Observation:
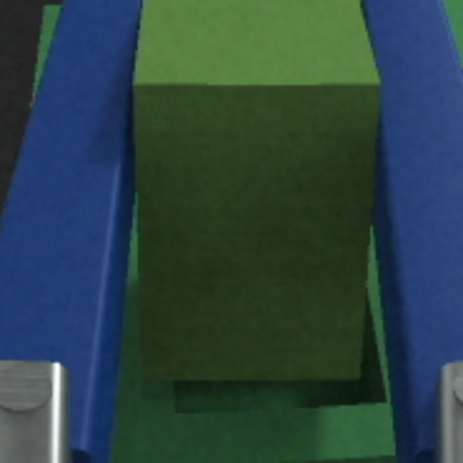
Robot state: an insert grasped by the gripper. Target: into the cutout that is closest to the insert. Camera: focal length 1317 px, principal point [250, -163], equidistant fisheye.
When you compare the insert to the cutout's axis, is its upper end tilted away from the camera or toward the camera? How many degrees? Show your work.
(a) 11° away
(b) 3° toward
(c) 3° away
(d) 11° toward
If it were straight, the insert would be seen about 42° from end-on
It's seen about 53° from end-on
Its upper end leans 53 - 42 = 11° away from the camera, so its tip points toward the camera
Answer: a
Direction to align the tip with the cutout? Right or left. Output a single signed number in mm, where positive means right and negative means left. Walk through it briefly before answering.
Tip at [248, 315], cutout at [273, 331]
Gap along the axis ≈ 3.0 mm
Pushed straight in, it lands at [248, 332]
Its miss has a component of 24.7 px left
Scale that way ≈ 8.64 px/mm
Offset = 24.7 / 8.64 = 2.9 mm
Answer: 2.9
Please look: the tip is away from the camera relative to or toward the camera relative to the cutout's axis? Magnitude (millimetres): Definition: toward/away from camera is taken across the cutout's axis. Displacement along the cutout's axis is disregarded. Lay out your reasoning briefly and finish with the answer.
Tip at [248, 315], cutout at [273, 331]
Gap along the axis ≈ 3.0 mm
Pushed straight in, it lands at [248, 332]
Its miss has a component of 1.6 px toward the camera
Scale that way ≈ 6.3 px/mm
Offset = 1.6 / 6.3 = 0.3 mm
Answer: 0.3 mm toward
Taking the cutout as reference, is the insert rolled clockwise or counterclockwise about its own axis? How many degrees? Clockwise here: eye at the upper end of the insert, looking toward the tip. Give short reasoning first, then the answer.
Across its tip, its midline runs from [146, 315] to [350, 314]
Matched to the cutout, that would run from [146, 317] to [349, 312]
So it's rolled about 2° clockwise
Answer: 2° clockwise
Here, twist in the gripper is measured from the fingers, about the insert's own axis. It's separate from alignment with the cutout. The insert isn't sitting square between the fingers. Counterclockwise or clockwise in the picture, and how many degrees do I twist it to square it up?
Clockwise, 2°
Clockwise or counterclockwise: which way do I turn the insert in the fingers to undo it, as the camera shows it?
clockwise
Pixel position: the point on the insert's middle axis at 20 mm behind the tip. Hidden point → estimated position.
[251, 168]
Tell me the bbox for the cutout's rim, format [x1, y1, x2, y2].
[169, 256, 387, 413]
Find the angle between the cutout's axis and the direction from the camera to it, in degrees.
42
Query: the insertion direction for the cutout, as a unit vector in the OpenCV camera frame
[0.00, 0.89, 0.45]
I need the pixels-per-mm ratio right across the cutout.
8.6
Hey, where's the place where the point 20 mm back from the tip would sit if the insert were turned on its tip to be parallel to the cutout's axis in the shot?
[248, 188]
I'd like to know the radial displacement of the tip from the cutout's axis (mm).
2.9
